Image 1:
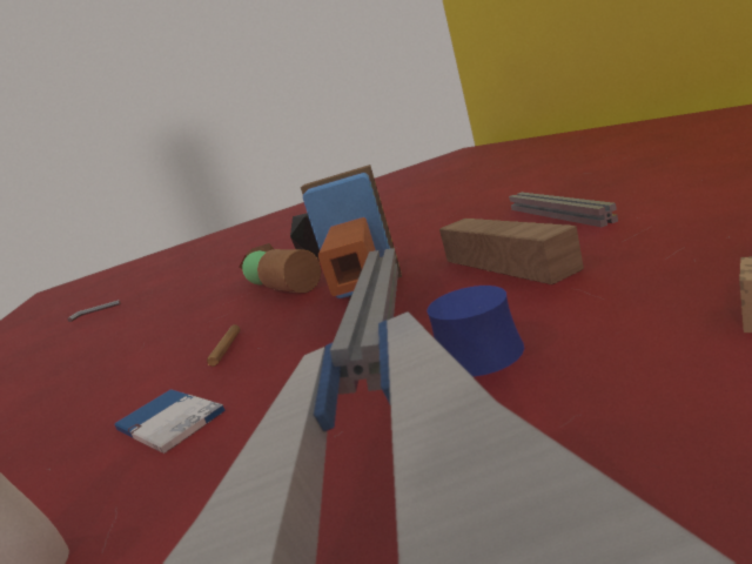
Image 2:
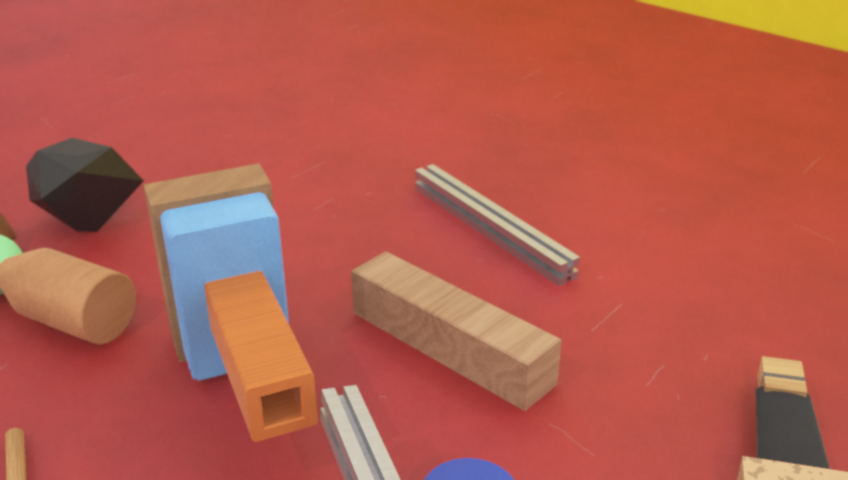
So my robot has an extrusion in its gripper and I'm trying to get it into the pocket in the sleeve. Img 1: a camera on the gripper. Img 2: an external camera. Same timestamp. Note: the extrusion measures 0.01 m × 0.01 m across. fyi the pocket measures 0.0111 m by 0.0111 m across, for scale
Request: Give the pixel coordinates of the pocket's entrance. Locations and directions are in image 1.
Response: (347, 269)

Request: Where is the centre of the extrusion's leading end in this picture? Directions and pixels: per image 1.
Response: (383, 262)

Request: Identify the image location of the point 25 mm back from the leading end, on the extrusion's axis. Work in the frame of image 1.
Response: (380, 278)

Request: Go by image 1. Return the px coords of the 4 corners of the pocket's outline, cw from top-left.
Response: (330, 260), (356, 252), (364, 277), (338, 285)

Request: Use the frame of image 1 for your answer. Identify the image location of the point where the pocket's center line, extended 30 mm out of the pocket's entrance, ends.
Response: (343, 292)

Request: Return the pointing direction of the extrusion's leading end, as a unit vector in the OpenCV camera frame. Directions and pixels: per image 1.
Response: [0.07, -0.26, 0.96]

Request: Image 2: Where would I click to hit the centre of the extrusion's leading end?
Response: (338, 401)

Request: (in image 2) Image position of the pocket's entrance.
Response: (282, 407)

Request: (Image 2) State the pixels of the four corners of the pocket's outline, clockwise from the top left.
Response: (261, 397), (300, 387), (303, 417), (265, 428)

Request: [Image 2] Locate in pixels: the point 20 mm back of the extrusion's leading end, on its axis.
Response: (357, 446)

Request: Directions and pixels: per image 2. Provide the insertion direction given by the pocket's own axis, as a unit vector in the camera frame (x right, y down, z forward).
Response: [-0.39, -0.48, 0.79]

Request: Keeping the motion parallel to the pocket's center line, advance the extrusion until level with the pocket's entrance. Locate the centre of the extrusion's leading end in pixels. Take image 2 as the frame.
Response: (334, 395)

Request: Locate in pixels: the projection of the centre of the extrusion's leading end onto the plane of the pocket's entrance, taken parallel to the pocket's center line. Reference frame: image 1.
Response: (383, 260)

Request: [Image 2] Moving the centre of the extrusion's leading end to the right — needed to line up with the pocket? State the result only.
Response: No

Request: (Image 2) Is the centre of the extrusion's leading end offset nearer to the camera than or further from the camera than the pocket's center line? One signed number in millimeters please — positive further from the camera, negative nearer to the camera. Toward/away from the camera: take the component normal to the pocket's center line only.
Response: 4

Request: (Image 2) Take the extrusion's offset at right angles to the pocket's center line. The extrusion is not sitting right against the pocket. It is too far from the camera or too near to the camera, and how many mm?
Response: Too far from the camera, by 4 mm.

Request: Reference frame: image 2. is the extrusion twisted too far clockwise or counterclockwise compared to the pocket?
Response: clockwise

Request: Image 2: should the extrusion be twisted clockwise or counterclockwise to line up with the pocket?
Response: counterclockwise

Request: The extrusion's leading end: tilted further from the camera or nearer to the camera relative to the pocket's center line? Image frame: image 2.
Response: Further

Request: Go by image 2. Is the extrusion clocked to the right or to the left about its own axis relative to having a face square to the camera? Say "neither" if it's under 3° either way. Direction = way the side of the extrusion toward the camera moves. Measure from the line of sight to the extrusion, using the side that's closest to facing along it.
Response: Right

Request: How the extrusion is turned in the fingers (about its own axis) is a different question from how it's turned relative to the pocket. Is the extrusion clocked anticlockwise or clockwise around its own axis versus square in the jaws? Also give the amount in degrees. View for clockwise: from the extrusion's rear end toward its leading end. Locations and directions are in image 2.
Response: 15° clockwise

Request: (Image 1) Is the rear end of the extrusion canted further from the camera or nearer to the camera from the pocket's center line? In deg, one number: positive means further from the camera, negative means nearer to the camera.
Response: -2
